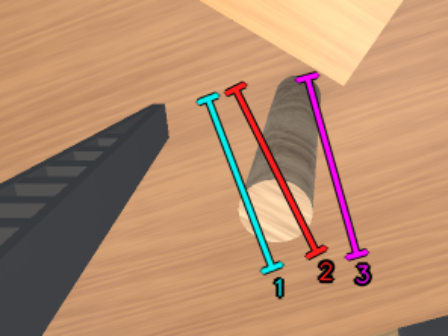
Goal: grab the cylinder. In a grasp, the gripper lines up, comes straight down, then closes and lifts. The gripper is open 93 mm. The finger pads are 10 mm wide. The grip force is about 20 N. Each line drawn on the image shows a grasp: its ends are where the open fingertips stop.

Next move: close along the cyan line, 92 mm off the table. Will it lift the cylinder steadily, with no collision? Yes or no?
No
